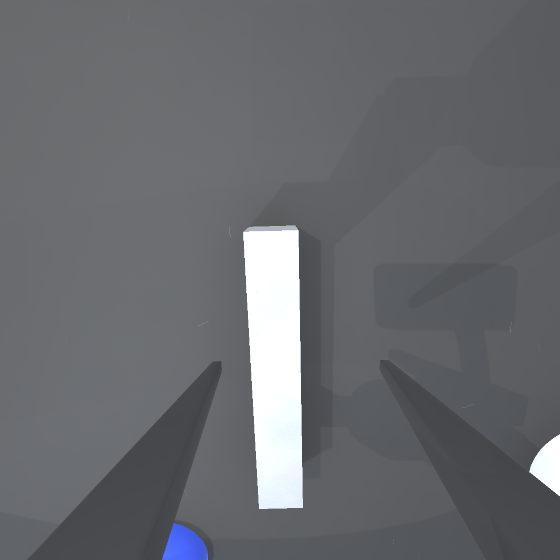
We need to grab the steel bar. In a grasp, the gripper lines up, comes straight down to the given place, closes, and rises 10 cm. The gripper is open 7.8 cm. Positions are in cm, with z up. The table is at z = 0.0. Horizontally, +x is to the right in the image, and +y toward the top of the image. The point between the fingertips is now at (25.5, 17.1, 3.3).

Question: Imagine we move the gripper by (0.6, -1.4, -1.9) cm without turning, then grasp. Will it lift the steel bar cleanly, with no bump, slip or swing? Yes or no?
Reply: Yes

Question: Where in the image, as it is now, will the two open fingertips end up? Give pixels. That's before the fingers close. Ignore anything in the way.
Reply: (240, 371) and (379, 370)

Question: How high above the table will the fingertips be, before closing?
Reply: 1.4 cm

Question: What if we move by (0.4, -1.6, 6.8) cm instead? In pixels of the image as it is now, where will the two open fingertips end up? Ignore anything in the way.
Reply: (198, 530) and (460, 528)

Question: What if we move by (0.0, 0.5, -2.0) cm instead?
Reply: (227, 339) and (369, 338)
